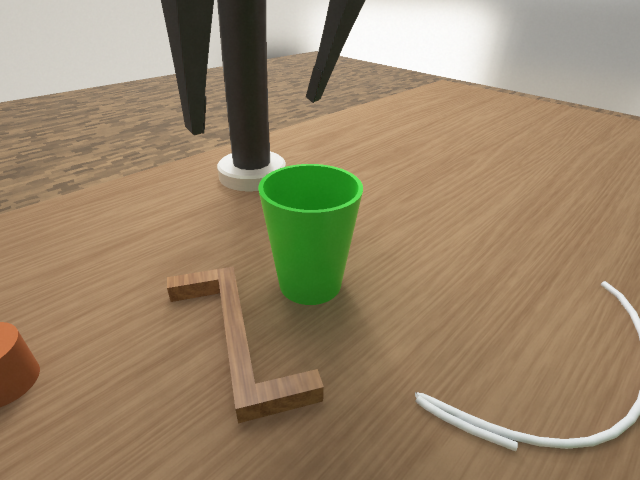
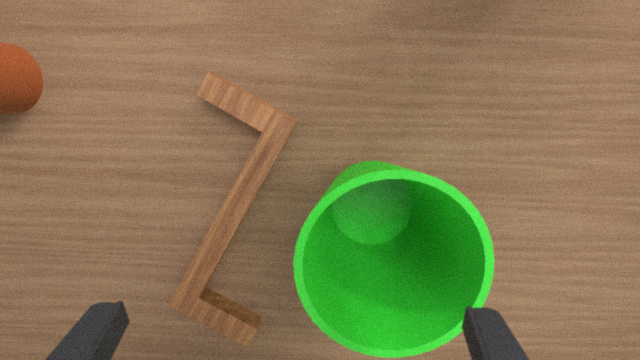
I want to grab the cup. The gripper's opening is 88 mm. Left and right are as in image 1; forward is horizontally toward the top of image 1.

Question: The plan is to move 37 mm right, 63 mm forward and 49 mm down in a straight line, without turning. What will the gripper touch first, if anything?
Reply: Nothing
